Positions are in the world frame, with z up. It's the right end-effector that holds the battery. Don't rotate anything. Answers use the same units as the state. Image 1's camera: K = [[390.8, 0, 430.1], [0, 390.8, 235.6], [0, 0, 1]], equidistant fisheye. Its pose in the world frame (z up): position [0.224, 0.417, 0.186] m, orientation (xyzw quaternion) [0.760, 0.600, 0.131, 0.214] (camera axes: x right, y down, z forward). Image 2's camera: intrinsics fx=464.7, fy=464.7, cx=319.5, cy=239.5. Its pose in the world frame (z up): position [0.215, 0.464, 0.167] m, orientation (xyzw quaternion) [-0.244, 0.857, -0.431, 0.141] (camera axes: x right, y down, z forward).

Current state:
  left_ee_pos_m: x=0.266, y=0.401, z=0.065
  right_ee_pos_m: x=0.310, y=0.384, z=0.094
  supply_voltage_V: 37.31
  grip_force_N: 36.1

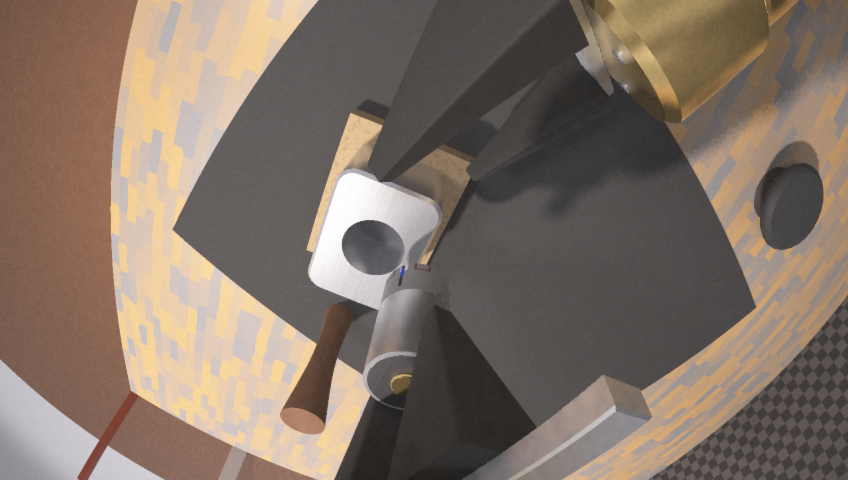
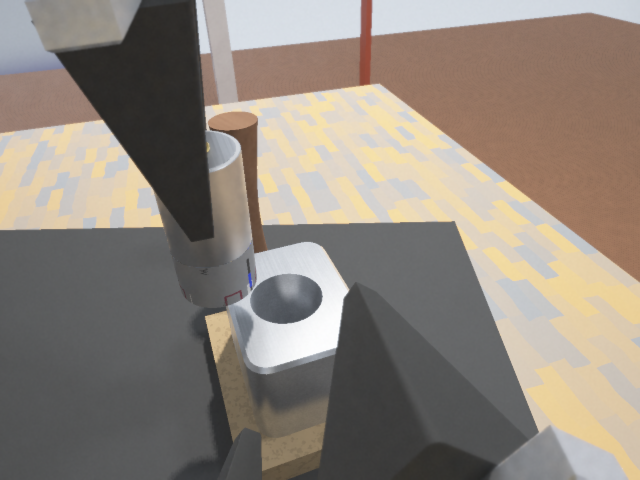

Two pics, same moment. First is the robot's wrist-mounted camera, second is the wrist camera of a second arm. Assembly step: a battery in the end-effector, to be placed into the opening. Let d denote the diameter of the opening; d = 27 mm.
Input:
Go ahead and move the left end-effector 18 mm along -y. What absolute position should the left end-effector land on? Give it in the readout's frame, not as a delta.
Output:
x=0.266, y=0.383, z=0.065
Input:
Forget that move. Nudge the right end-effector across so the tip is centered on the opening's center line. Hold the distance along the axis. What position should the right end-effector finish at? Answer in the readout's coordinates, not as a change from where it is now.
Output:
x=0.295, y=0.367, z=0.094
